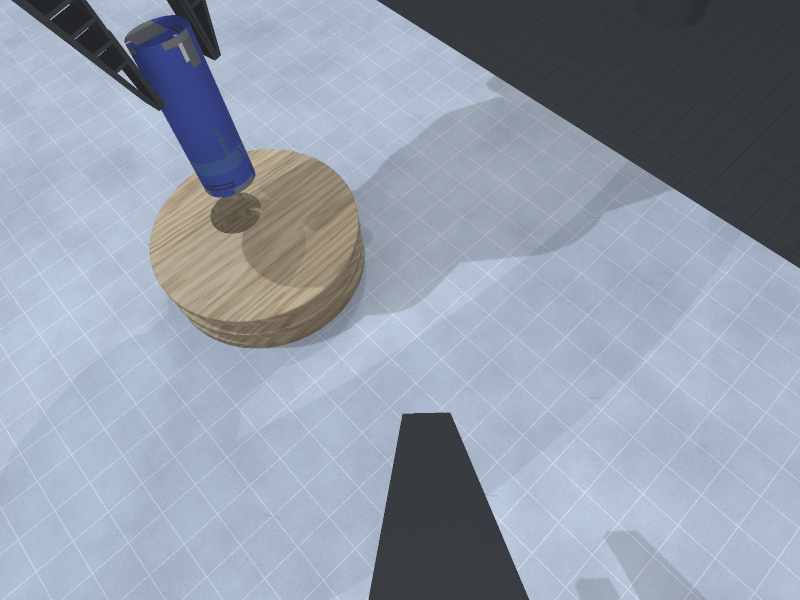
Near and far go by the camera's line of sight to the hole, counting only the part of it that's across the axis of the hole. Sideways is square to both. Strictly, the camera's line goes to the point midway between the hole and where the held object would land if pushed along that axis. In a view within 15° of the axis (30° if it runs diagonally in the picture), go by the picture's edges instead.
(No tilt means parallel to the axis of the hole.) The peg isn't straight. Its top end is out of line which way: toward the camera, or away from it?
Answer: away
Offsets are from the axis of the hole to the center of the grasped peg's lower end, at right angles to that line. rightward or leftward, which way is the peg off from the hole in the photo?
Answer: rightward
